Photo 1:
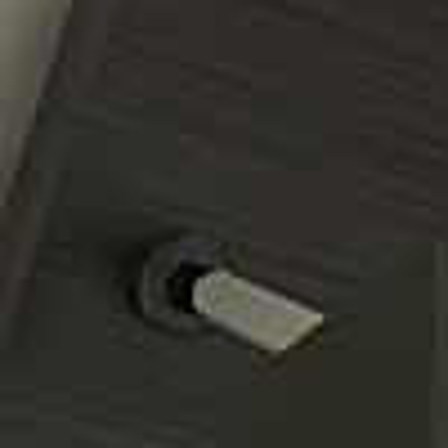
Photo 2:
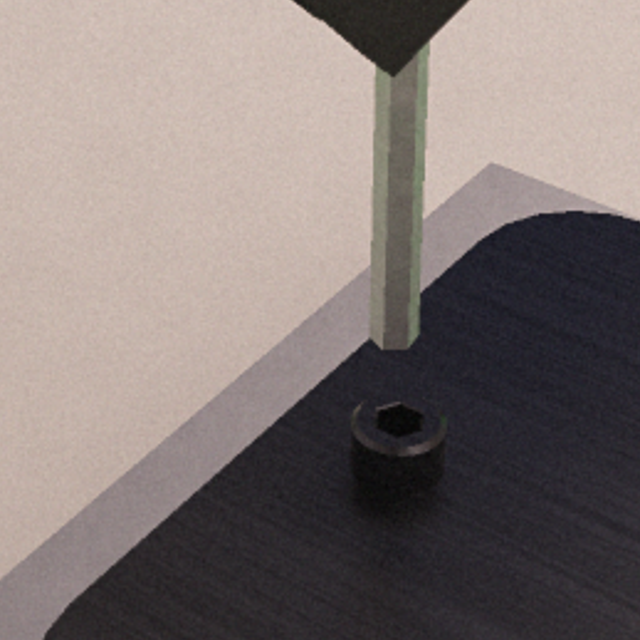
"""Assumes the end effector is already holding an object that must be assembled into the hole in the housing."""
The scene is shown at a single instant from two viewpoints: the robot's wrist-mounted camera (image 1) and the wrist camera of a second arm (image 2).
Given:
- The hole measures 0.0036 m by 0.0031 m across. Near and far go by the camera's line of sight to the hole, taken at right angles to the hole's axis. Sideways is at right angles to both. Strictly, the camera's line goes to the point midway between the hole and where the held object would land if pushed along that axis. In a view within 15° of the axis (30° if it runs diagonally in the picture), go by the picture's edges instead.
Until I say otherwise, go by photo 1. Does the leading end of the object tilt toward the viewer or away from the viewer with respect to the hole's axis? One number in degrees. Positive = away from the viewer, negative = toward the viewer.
0
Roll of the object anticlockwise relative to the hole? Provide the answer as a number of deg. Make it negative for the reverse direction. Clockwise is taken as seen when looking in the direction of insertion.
-21
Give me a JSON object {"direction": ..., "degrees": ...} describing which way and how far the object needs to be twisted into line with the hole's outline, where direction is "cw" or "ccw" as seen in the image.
{"direction": "ccw", "degrees": 21}
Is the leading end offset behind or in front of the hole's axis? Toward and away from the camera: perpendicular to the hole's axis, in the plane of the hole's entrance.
In front
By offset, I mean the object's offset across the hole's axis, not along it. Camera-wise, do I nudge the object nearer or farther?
farther
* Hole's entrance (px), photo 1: (190, 289)
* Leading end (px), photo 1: (214, 295)
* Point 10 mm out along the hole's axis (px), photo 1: (246, 314)
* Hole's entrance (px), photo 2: (398, 419)
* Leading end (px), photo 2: (393, 338)
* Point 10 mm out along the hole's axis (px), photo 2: (403, 303)
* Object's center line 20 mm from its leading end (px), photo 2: (401, 84)
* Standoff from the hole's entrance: 6.4 mm
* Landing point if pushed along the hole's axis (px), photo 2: (390, 411)
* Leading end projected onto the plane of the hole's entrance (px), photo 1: (179, 279)
